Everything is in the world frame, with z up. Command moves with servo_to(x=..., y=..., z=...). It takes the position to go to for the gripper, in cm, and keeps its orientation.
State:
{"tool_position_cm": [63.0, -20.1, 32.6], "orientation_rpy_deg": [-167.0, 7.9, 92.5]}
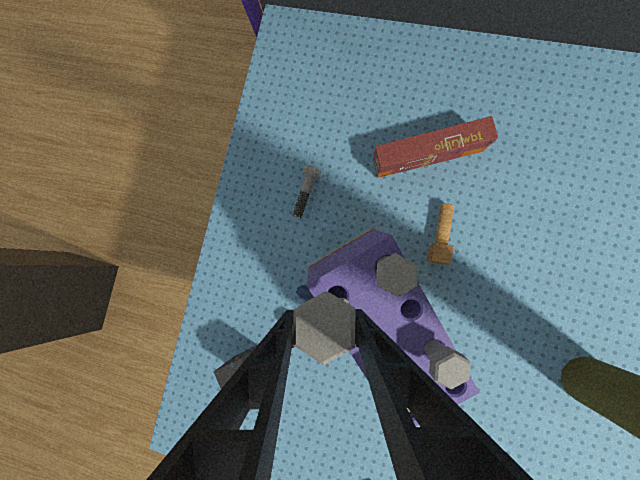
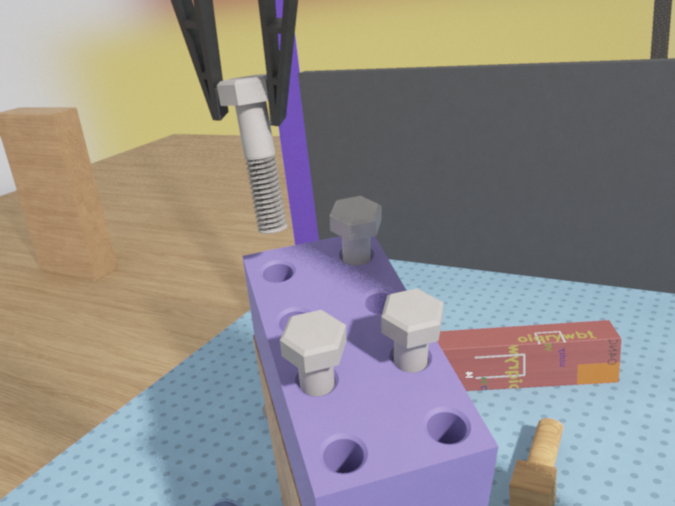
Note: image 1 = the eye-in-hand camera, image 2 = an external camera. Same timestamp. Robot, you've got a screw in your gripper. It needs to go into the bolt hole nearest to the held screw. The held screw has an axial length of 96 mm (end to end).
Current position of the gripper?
[63.0, -20.1, 32.6]
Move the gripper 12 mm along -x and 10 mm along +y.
servo_to(x=61.8, y=-19.1, z=32.6)
